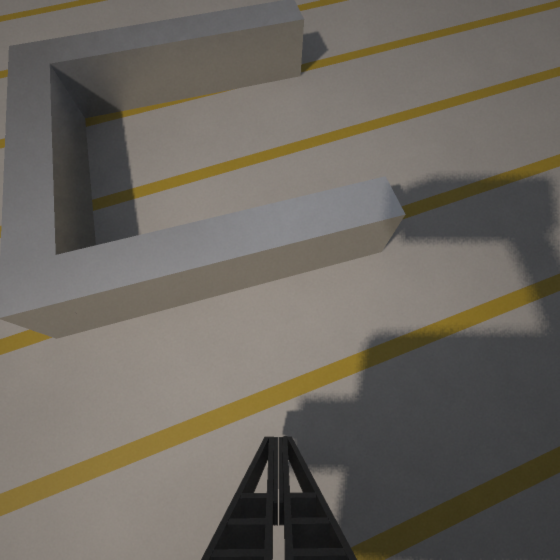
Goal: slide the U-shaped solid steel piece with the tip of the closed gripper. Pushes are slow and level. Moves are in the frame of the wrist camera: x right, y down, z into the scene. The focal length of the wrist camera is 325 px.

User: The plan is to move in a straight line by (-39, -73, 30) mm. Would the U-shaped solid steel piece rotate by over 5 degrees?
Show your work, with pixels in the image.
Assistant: The push goes from (278, 446) to (185, 233).
In the image, it goes mostly up.
The center of mass is at (155, 153). Projected to the push's height, it's at (157, 158).
The push's line passes through the center of mass.
Pushing up, through the center of mass, slides it with almost no turn.
Answer: No.
